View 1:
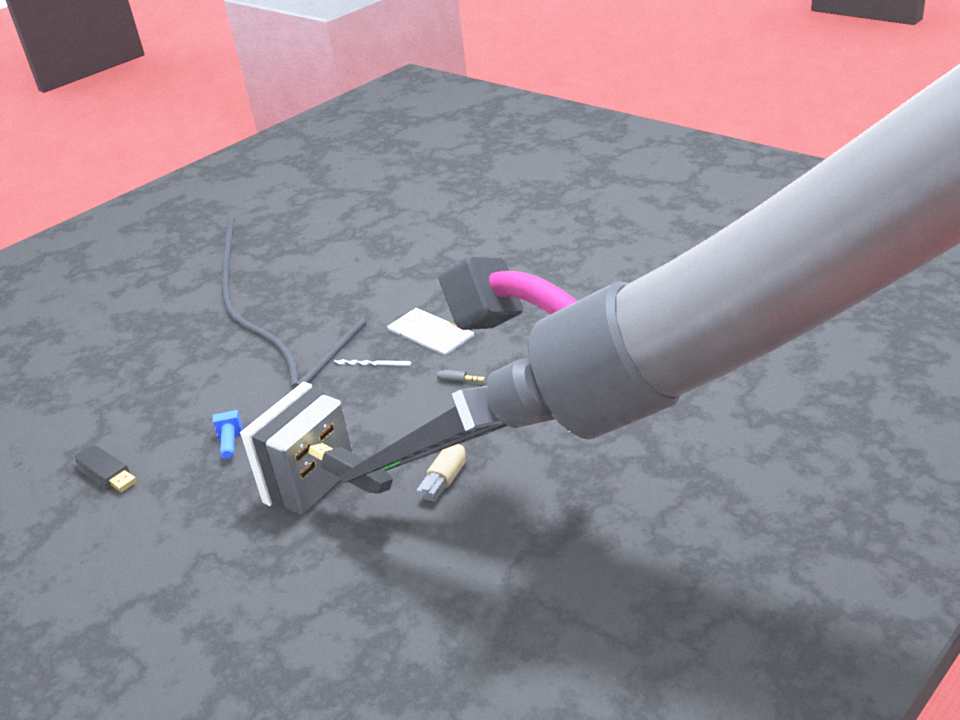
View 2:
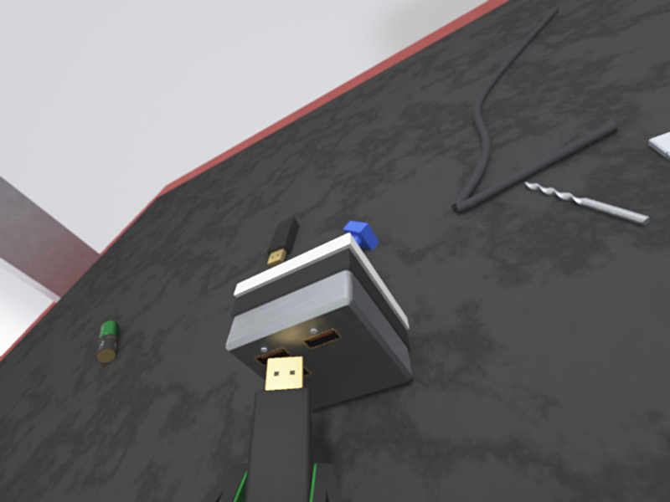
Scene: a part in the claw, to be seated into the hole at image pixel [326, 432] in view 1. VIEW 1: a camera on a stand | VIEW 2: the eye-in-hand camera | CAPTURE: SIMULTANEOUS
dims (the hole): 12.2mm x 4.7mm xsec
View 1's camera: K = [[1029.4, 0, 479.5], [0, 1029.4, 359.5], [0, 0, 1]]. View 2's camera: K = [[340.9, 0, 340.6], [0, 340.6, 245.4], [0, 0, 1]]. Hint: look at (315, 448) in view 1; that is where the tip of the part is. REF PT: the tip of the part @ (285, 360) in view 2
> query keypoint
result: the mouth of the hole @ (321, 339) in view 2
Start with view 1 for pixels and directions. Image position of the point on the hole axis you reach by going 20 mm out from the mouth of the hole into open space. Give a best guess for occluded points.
(351, 442)

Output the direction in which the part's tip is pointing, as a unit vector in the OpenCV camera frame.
[-0.82, -0.38, 0.43]

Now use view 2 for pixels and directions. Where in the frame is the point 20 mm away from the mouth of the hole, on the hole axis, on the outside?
(318, 393)

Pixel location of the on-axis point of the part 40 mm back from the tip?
(279, 499)

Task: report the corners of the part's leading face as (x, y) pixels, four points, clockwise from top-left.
(267, 358), (302, 356), (303, 362), (269, 364)

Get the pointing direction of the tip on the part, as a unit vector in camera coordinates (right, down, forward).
[-0.07, -0.70, 0.71]

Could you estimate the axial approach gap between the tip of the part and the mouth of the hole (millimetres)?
4 mm

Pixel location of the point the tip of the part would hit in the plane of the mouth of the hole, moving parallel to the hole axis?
(287, 351)

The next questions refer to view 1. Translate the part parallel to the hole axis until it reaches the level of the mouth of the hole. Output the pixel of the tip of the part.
(310, 446)

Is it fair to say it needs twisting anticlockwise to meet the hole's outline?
Yes

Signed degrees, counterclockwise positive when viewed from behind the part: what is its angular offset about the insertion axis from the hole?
-30

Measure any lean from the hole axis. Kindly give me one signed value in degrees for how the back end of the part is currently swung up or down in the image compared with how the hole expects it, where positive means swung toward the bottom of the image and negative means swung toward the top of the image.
+5°

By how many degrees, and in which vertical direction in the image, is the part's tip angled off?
5° up

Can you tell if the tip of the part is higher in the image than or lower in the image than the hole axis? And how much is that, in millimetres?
lower, 11 mm

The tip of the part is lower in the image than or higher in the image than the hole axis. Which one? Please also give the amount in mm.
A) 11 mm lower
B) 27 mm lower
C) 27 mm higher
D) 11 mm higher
A

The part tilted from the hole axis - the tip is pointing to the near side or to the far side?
near side

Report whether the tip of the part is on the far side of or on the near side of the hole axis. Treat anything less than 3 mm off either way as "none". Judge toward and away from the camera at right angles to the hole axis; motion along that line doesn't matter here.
near side

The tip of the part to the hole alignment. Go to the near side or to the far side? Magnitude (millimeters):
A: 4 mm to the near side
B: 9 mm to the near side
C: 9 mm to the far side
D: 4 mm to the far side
C

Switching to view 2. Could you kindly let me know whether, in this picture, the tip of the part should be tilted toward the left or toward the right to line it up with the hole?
The tip should be tilted toward the right.

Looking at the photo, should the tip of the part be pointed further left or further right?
It should be pointed further right.
